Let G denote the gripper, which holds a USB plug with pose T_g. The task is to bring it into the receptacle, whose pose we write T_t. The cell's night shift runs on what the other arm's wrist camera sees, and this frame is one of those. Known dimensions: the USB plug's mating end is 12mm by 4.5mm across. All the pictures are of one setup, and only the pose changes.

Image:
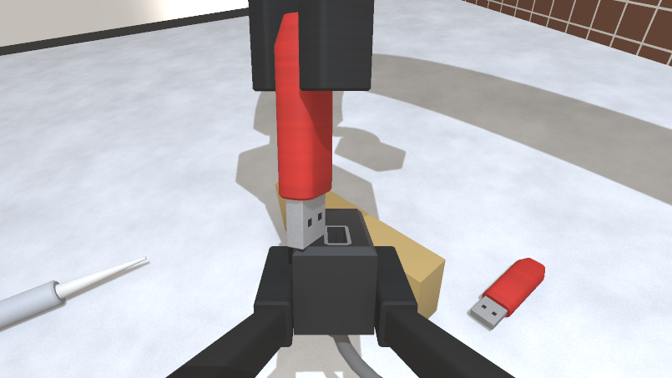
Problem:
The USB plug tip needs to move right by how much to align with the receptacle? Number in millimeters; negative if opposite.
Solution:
+8
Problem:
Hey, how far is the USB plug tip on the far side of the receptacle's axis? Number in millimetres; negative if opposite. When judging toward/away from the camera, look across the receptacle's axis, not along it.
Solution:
-4
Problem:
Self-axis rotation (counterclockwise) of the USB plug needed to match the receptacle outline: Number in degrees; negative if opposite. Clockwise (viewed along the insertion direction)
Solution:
+26
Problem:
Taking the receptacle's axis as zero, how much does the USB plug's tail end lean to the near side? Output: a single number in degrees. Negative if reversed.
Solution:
0
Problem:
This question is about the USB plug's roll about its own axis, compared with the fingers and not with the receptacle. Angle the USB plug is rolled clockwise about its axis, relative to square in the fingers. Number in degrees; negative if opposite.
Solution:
-28
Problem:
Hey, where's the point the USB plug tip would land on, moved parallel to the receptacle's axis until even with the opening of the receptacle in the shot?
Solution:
(307, 240)
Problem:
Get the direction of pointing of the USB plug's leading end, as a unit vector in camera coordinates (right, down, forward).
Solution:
[0.00, 0.96, 0.27]

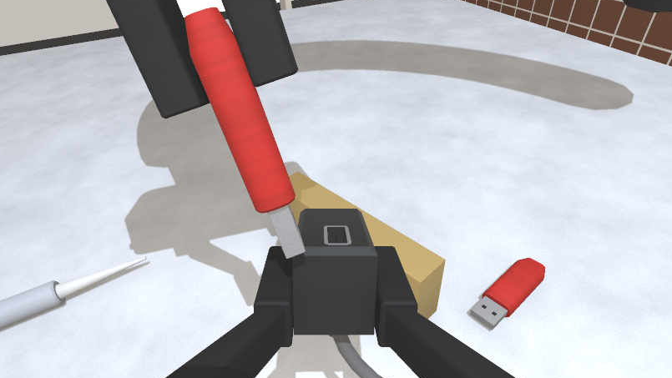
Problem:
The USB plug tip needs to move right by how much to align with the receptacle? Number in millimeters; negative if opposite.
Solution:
+11
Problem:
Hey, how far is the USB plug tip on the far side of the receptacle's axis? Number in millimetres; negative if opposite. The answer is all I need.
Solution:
-10
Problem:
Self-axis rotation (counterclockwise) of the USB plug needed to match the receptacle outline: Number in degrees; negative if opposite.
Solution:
-9
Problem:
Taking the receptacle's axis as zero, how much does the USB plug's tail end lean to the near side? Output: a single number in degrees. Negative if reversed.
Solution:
+6
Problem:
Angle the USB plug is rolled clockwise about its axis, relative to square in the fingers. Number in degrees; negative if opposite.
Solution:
-9
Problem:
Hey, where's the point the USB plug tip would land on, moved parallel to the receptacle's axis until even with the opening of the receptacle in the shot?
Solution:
(293, 248)
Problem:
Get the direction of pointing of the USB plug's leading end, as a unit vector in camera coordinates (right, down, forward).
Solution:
[0.31, 0.88, 0.36]

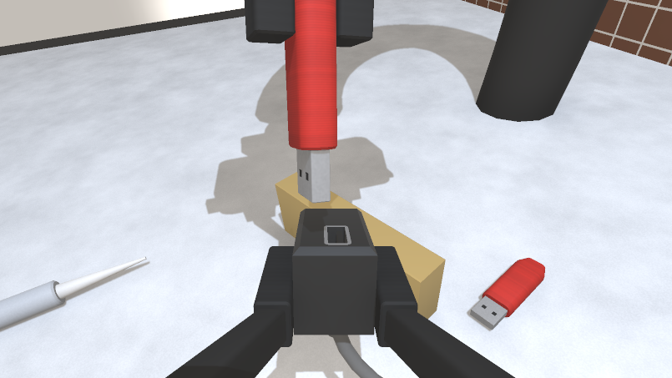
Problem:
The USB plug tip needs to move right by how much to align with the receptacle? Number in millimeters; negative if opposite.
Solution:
+6
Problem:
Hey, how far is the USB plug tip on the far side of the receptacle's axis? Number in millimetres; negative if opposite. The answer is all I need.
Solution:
-3
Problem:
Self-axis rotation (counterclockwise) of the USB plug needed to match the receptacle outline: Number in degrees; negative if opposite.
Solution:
-19
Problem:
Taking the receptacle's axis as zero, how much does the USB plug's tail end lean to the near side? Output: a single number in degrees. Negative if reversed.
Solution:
-2
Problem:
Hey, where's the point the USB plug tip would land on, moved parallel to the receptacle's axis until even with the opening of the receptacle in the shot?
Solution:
(313, 239)
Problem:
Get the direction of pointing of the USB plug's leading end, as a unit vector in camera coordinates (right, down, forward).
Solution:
[0.02, 0.97, 0.24]

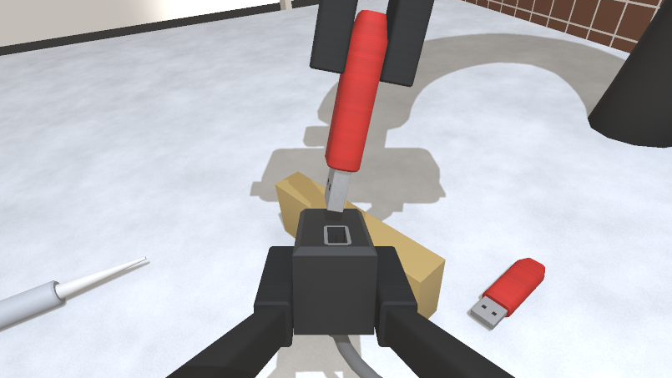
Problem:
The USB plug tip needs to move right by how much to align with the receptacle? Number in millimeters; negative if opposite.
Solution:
+1
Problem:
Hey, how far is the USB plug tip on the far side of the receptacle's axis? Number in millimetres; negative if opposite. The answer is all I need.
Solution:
+13
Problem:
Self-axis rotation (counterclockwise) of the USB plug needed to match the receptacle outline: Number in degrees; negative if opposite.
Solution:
-4
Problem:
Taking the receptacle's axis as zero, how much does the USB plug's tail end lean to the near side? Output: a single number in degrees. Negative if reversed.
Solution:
+4
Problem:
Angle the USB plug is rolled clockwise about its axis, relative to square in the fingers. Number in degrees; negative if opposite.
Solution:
0
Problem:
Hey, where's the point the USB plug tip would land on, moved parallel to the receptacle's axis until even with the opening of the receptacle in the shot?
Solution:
(332, 219)
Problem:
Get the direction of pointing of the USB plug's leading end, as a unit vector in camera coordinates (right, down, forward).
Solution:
[-0.18, 0.92, 0.35]
